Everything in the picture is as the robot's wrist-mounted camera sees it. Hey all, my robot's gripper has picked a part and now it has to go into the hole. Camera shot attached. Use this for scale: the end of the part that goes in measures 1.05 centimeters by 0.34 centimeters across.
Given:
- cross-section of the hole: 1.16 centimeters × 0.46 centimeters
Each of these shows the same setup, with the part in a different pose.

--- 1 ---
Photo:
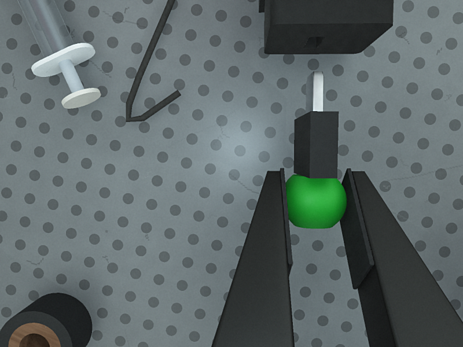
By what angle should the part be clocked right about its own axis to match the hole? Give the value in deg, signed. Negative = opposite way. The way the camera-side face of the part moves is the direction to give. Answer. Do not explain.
-2
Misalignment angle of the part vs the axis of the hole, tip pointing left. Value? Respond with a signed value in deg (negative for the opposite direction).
0

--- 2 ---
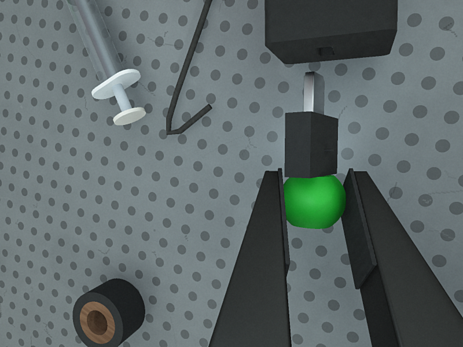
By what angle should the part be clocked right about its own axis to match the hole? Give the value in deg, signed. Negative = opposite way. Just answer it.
13
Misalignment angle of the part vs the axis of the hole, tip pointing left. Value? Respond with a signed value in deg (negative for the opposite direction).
-1

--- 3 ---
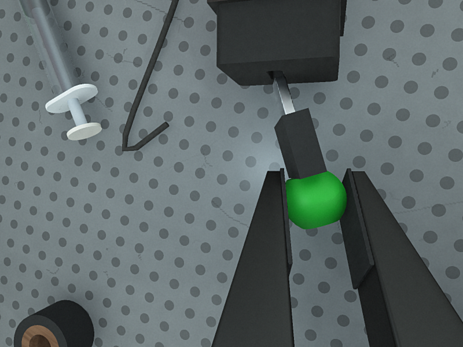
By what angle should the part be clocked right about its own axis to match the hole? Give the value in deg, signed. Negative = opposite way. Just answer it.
-14
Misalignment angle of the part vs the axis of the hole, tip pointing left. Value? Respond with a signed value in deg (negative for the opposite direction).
17

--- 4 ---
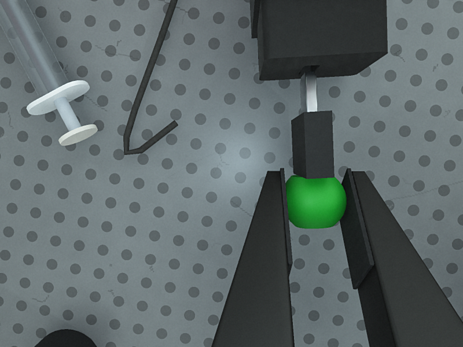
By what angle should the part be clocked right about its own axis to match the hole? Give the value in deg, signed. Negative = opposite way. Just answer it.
0
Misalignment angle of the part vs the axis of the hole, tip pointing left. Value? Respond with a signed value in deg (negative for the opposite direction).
0

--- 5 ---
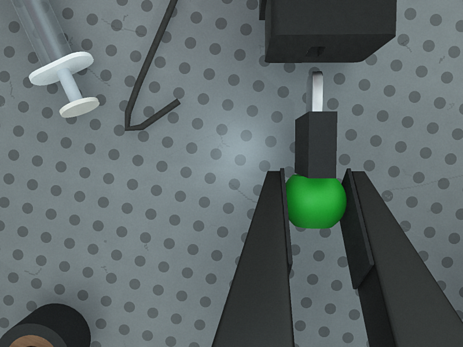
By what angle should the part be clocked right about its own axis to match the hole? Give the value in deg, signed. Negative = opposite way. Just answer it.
0
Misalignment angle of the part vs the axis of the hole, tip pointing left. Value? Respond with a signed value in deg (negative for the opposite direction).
0

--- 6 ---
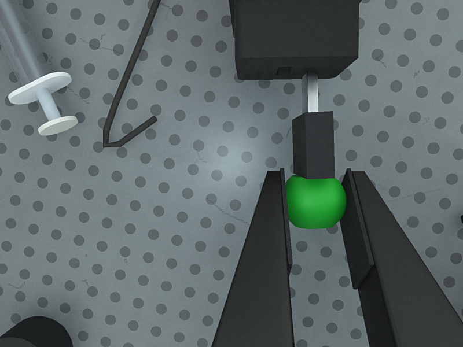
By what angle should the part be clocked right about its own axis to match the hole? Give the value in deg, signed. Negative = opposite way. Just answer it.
-1
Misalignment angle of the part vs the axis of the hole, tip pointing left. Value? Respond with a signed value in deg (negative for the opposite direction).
2

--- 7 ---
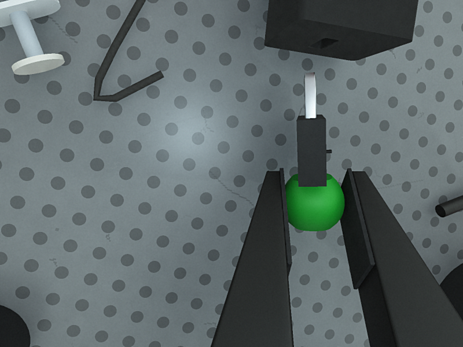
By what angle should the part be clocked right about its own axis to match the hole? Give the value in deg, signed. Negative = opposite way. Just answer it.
24
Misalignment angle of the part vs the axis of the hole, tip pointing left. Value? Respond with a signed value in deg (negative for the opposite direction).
8

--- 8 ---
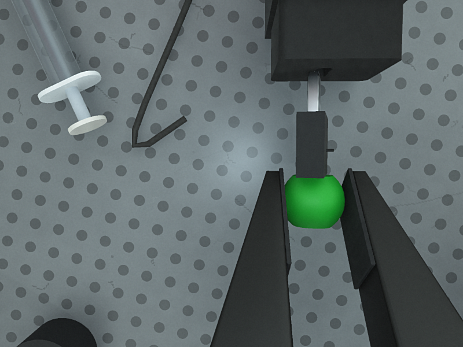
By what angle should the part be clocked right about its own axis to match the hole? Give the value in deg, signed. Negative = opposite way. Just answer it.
15
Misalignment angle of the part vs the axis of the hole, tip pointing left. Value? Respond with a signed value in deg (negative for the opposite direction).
0
